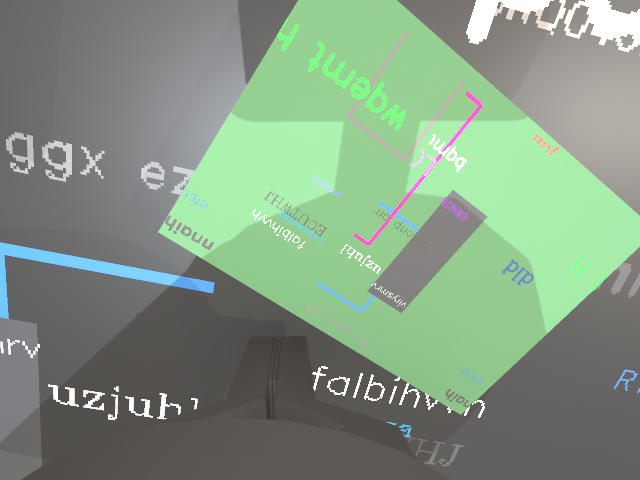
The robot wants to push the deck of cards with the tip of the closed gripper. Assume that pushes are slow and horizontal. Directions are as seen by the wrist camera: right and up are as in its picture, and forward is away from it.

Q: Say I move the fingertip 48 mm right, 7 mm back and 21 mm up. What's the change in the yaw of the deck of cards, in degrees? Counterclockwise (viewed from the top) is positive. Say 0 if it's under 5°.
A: 34
